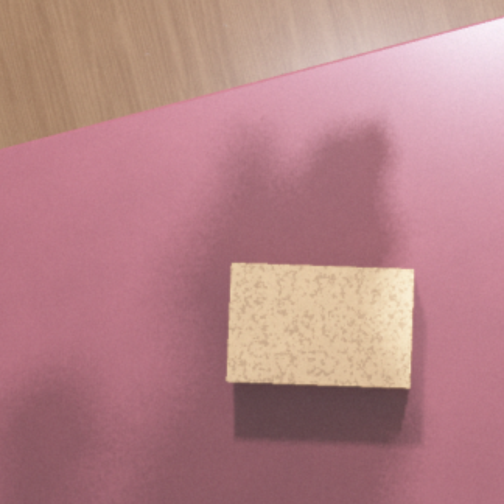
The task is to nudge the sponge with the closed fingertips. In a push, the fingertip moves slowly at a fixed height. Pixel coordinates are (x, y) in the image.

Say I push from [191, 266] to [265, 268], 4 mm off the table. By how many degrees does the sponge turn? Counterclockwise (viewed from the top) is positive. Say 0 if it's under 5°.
-11
